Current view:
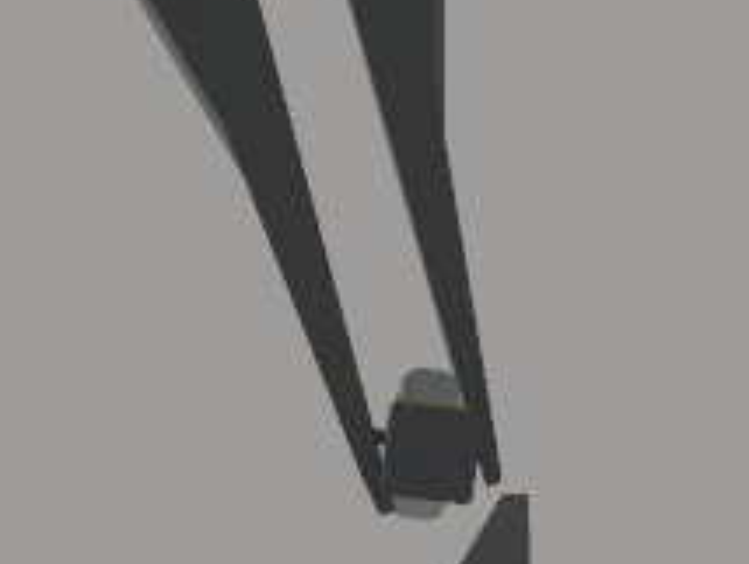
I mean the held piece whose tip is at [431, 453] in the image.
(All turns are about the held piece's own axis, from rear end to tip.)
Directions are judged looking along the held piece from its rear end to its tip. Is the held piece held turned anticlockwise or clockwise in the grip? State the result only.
anticlockwise
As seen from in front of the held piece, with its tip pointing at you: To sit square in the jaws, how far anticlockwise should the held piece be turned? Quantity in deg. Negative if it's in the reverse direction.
22.1
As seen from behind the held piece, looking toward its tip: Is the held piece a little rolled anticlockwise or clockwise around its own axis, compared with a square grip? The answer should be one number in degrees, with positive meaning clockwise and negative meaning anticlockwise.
-22.1
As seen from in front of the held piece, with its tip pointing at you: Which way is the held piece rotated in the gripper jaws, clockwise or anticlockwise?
clockwise
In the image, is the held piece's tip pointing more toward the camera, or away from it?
toward
